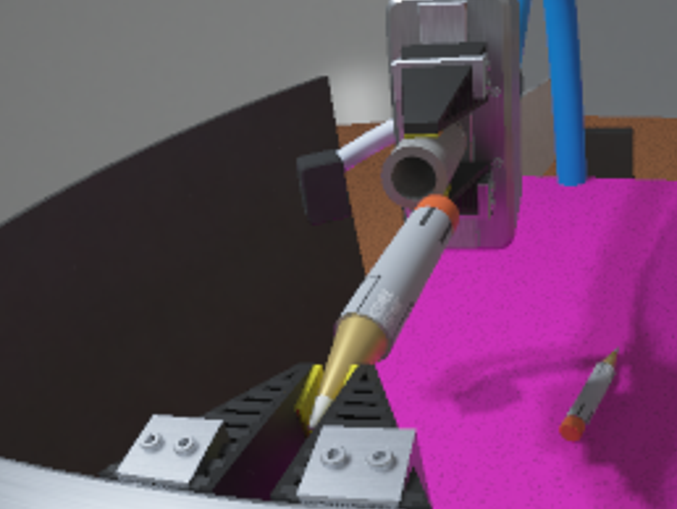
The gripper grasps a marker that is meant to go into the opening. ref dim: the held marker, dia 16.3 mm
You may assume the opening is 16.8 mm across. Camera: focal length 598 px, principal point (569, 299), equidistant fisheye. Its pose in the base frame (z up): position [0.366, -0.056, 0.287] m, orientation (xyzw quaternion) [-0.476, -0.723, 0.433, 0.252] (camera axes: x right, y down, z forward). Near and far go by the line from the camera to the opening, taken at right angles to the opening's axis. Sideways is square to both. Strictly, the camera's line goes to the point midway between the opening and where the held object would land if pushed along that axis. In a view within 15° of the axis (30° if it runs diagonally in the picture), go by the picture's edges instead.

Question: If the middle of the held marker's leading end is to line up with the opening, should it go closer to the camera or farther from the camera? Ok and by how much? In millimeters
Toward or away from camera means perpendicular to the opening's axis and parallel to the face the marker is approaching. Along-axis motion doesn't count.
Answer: 7.0 mm closer
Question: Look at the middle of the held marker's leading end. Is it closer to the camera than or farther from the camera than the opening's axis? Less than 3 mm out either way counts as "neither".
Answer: Farther
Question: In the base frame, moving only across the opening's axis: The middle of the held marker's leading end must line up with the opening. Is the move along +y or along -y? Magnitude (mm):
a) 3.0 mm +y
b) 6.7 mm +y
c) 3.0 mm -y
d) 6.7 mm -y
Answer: d
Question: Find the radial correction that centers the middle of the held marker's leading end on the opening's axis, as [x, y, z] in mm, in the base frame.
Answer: [3.5, -6.7, 14.0]
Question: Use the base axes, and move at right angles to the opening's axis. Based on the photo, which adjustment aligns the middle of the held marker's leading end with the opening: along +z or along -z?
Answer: +z
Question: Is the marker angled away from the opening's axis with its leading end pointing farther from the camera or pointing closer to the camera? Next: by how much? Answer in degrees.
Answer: 4.6° closer
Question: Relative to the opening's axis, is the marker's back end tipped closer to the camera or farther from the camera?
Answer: Farther
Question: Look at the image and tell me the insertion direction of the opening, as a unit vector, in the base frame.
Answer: [-0.90, -0.43, 0.02]
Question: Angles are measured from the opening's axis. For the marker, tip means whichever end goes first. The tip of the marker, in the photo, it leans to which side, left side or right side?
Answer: right
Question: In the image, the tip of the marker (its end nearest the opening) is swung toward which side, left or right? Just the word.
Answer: right
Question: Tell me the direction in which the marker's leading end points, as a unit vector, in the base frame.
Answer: [-0.94, -0.34, 0.05]
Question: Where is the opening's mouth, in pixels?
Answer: (413, 178)
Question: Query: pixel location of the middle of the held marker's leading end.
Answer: (438, 214)
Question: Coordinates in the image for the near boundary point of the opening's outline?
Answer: (424, 159)
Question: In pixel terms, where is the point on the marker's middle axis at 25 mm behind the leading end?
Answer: (417, 247)
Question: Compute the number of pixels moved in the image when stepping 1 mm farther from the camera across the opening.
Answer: 2.6
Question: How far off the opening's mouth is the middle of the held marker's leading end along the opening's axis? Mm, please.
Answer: 1.4 mm
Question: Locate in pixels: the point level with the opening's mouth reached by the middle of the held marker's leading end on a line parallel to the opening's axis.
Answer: (439, 213)
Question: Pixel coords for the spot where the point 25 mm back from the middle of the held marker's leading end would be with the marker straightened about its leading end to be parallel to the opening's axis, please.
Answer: (424, 245)
